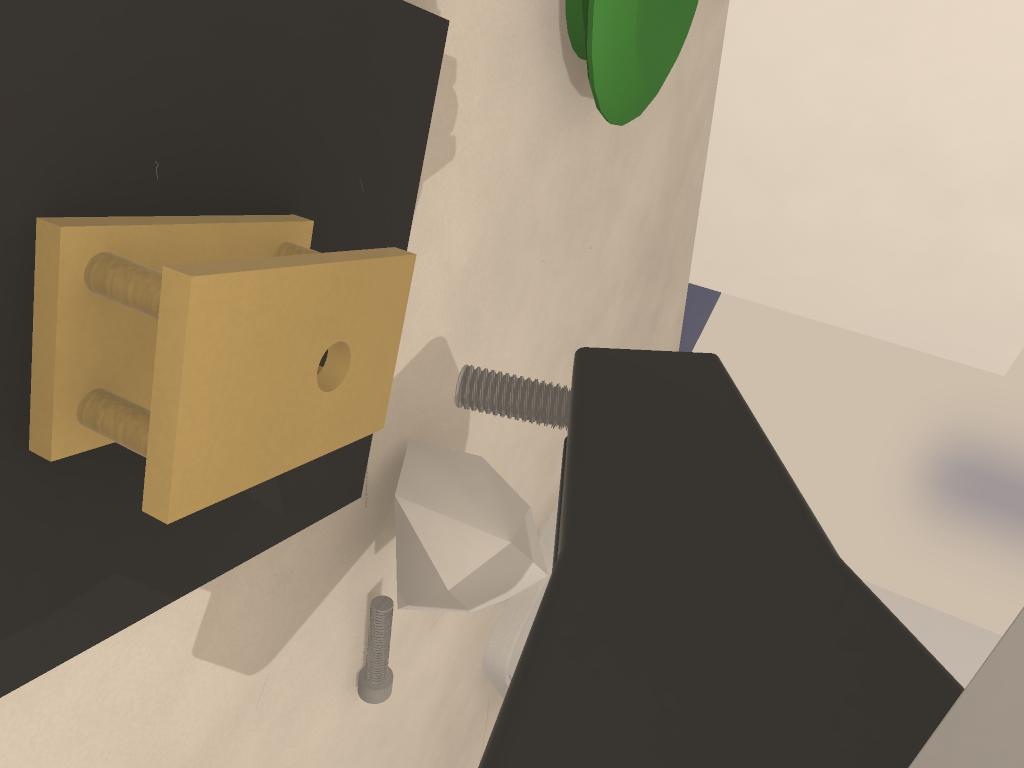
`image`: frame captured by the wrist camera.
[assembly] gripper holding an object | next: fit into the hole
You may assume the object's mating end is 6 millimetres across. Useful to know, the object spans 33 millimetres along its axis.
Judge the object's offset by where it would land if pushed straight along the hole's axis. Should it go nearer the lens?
Yes

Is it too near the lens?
No

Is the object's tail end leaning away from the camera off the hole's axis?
yes

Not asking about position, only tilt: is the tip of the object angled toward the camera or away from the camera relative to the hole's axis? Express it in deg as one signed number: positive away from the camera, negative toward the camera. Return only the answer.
-11

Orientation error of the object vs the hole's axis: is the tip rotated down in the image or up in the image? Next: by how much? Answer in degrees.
9° down

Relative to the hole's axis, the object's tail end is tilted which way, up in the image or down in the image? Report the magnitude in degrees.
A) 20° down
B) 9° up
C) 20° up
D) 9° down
B

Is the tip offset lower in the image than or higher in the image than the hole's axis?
higher

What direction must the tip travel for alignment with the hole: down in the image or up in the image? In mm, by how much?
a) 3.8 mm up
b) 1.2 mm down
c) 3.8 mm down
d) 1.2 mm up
c

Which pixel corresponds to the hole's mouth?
x=334, y=366

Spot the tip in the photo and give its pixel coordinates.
x=460, y=385

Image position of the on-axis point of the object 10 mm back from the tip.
x=535, y=401

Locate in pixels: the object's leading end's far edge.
x=465, y=388

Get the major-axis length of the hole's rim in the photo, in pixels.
53

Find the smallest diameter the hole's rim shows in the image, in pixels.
29

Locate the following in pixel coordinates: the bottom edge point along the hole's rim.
x=324, y=391

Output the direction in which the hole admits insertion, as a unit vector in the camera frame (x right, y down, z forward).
[-0.88, -0.33, 0.35]

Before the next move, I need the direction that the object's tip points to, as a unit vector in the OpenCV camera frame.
[-0.97, -0.20, 0.16]

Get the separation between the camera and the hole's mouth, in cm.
10.6 cm

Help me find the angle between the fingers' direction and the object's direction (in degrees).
77

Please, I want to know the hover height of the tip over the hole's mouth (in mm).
16.2

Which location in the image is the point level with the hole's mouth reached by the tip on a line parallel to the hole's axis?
x=359, y=346

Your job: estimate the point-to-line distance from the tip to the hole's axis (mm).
5.6
